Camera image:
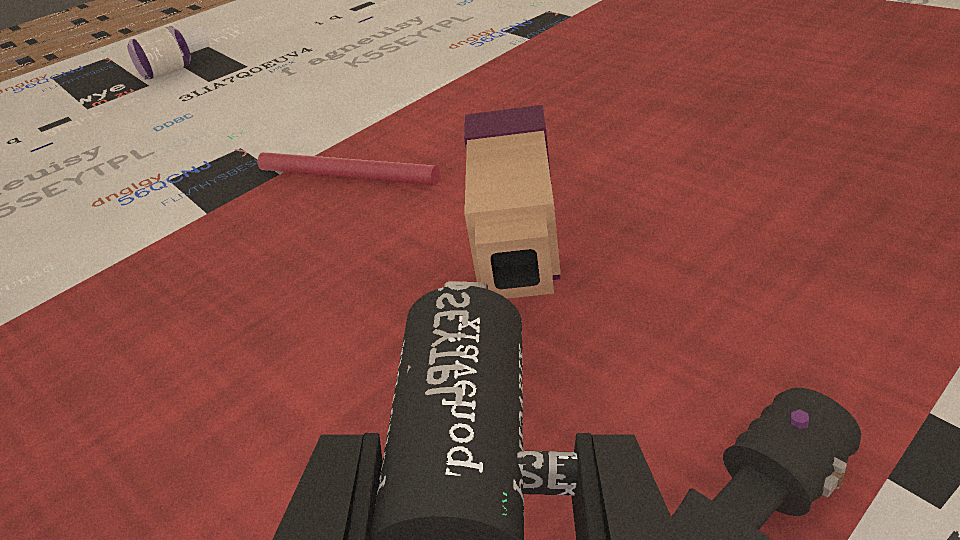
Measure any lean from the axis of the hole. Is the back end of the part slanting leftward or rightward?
It slants leftward.
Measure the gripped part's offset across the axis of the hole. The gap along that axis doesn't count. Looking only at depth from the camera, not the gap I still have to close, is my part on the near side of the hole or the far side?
It's on the far side.
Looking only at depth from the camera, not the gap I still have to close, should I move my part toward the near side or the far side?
Toward the near side.
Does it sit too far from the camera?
Yes.
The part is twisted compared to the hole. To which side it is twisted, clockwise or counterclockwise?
Clockwise
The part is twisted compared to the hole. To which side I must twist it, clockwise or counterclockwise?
Counterclockwise
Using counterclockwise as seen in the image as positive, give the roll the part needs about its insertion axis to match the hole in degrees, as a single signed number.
7.9
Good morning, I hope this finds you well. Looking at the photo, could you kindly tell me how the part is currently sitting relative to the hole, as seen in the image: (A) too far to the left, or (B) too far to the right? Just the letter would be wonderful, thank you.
A
